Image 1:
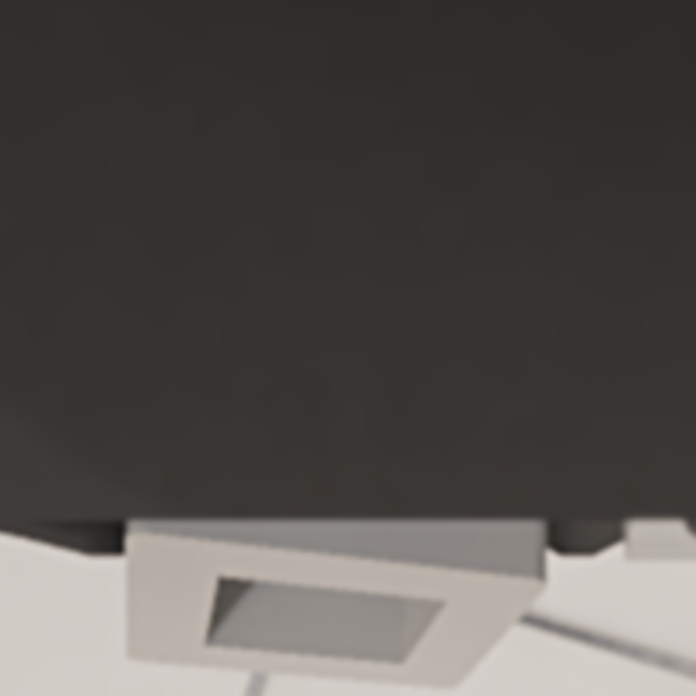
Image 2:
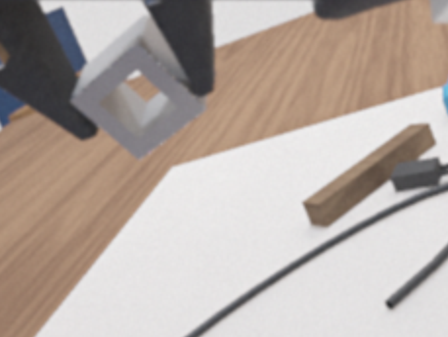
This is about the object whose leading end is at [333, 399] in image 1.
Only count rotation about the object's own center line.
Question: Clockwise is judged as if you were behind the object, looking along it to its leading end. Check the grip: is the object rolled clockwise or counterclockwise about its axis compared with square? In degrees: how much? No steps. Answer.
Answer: 18° clockwise

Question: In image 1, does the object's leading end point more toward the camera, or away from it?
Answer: away
